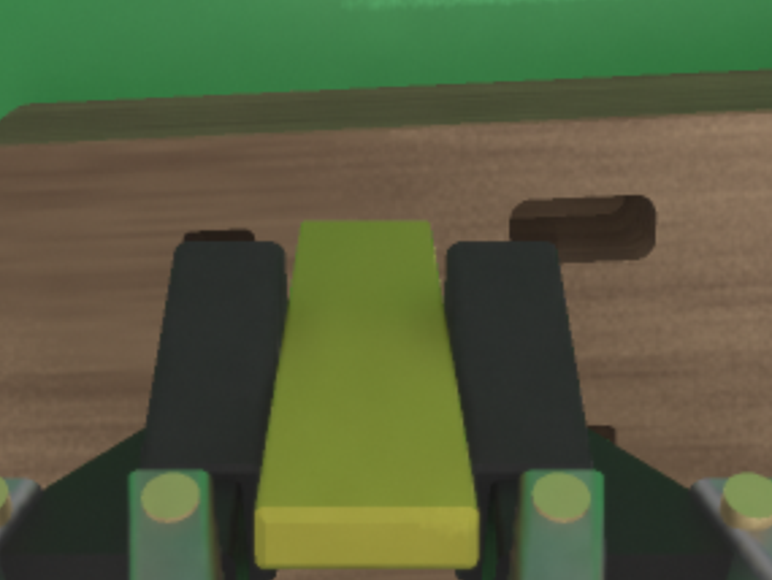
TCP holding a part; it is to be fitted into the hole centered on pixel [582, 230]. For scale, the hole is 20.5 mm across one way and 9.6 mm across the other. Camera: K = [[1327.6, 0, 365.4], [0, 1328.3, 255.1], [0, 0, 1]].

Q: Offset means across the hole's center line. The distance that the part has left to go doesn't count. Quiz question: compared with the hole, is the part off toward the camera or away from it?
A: Toward it

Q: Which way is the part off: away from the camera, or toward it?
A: toward

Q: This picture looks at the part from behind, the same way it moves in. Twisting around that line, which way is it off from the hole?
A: Clockwise.

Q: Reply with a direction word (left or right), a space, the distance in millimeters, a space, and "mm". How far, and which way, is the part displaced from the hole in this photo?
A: left 27.6 mm

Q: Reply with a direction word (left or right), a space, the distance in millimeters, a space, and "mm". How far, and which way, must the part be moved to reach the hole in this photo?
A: right 27.6 mm
